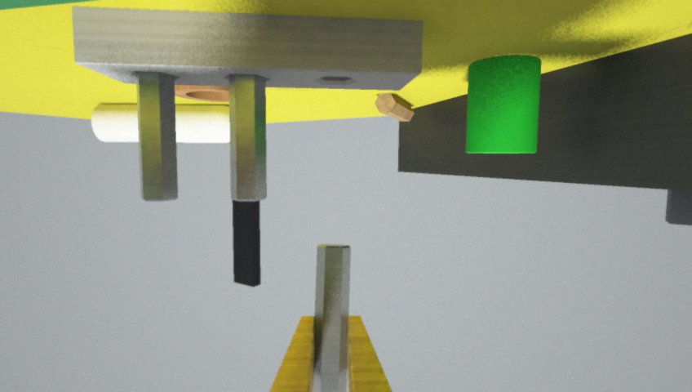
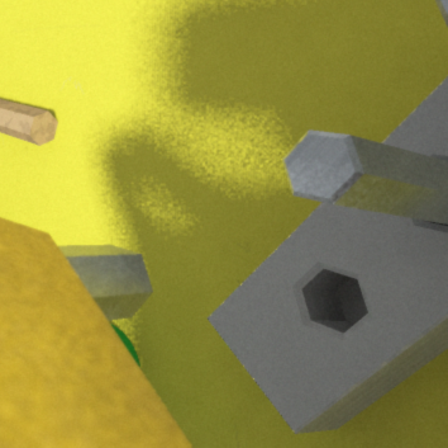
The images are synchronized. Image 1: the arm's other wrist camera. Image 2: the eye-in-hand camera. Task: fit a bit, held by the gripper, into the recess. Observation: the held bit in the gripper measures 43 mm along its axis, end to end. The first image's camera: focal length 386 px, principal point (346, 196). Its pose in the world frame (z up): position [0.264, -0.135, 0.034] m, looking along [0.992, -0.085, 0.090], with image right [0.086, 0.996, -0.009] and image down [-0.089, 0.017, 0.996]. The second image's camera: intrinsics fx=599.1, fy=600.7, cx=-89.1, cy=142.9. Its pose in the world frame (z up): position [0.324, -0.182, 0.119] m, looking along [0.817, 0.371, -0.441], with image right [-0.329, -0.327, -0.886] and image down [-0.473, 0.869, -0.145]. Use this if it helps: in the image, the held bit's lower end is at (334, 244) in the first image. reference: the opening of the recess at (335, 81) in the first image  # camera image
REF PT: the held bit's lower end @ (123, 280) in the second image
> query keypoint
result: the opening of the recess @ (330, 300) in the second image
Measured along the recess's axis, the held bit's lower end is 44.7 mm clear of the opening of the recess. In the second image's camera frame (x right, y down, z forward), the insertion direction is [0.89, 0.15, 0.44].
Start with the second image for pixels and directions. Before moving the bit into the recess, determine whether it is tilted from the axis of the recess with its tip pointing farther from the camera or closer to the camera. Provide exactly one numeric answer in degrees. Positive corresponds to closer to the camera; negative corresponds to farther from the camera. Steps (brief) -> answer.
If it were straight, the bit would be seen about 43° from end-on
It's seen about 37° from end-on
Its rear end leans 43 - 37 = 6° closer to the camera, so its tip points farther from the camera
Answer: -6
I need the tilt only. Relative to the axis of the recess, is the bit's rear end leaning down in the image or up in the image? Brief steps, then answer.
Tip at (123, 280)
10 mm back along its center line: (71, 283)
If it were straight, that would be at (64, 276)
The difference has a component of 6.9 px down in the image
At about 8.42 px/mm, that's 6.9 / 8.42 = 0.8 mm
Its rear end leans asin(0.8 / 10) = 5° that way, so its tip points up in the image
Answer: down
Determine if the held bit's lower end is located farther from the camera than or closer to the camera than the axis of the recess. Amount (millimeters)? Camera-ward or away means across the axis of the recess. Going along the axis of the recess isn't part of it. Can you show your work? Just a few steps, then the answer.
The second image: tip at (123, 280), recess at (330, 300)
The first image: tip at (334, 244), recess at (335, 81)
Let g be the gap along the axis, d the offset away from the second image's camera, and s the offset downward in the second image
s ≈ -1.2 mm
In the second image it looks 22.0 mm out along the axis: 0.47 g + 0.88 d + 0.01 s = 22.0
In the first image it looks 44.1 mm out along the axis: 0.98 g + 0.14 d - 0.14 s = 44.1
Solving: g = 44.7 mm, d = 1.2 mm
Answer: farther, 1.2 mm
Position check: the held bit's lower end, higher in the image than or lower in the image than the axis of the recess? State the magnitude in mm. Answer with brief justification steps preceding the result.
Tip at (123, 280), recess at (330, 300)
Gap along the axis ≈ 44.7 mm
Pushed straight in, it lands at (323, 292)
Its miss has a component of 7.4 px up in the image
Scale that way ≈ 6.38 px/mm
Offset = 7.4 / 6.38 = 1.2 mm
Answer: higher, 1.2 mm
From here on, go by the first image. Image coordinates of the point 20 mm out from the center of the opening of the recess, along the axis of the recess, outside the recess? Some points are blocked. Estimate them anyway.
(335, 156)
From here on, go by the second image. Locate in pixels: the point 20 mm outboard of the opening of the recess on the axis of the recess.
(251, 295)
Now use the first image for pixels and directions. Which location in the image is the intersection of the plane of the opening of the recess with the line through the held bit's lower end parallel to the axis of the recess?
(335, 82)
